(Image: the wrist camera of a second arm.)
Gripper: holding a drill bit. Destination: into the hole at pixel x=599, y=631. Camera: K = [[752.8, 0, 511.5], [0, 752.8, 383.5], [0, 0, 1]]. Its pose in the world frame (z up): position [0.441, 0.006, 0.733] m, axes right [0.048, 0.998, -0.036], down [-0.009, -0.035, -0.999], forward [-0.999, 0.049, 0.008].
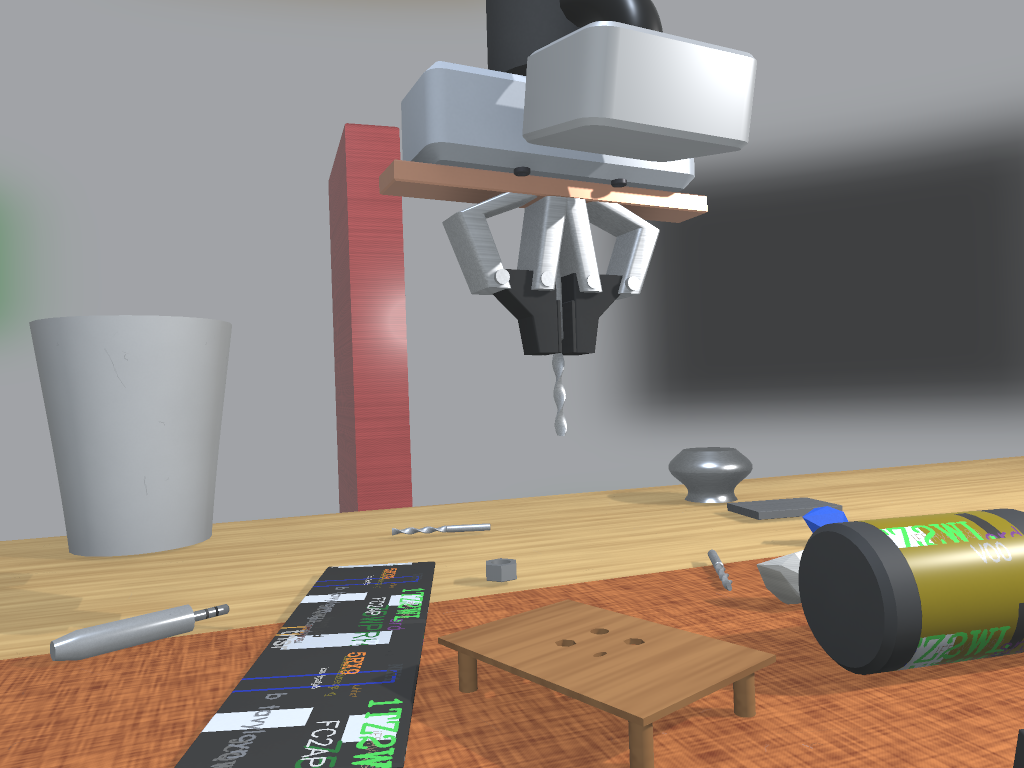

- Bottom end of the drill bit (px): [561, 435]
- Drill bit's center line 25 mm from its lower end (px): [558, 357]
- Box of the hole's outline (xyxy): [590, 628, 609, 634]
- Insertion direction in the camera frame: [0.04, 1.00, -0.01]
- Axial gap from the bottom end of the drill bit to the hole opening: 50.6 mm
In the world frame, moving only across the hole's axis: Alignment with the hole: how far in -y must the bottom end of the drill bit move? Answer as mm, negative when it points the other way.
-4.2
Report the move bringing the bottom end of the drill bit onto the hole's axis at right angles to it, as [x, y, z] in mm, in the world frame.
[38.1, 4.2, 0.0]
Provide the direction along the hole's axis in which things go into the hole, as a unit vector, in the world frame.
[0.00, 0.00, -1.00]
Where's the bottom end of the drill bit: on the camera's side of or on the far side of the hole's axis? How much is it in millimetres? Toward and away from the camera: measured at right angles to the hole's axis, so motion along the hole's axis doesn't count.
Far side, 37.2 mm
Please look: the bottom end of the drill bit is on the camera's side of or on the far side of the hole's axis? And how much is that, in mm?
Far side, 37.2 mm
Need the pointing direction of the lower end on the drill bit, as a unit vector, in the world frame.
[-0.02, 0.01, -1.00]
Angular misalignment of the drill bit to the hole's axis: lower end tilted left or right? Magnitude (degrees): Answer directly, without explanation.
0 degrees
